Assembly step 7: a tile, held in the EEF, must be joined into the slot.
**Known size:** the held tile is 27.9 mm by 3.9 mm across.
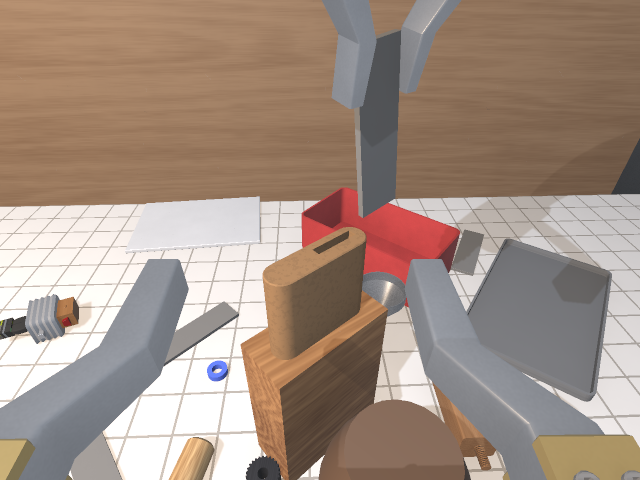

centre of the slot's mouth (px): (334, 241)
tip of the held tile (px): (377, 206)
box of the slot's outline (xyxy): [312, 230, 355, 254]
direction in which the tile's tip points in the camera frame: [0.10, 0.75, 0.65]
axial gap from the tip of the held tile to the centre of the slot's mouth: 1.10 cm
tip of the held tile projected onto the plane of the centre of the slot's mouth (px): (375, 221)
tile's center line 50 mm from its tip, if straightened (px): (385, 127)

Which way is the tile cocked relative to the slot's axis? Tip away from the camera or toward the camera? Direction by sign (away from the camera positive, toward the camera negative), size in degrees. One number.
5.5

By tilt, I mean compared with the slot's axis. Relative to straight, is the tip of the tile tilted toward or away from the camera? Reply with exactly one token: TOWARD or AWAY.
AWAY

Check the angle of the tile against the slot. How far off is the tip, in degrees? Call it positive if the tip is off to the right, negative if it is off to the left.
+5.3°

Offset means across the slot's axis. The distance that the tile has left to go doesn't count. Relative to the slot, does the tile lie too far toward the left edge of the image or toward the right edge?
It lies too far toward the right edge.

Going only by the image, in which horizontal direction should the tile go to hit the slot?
Leftward

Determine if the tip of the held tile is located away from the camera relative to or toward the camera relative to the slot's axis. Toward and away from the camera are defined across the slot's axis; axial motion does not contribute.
away

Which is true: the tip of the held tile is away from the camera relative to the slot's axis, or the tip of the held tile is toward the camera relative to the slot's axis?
away

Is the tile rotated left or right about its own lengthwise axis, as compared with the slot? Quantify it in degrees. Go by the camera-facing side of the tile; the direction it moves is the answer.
left, 2.6 deg
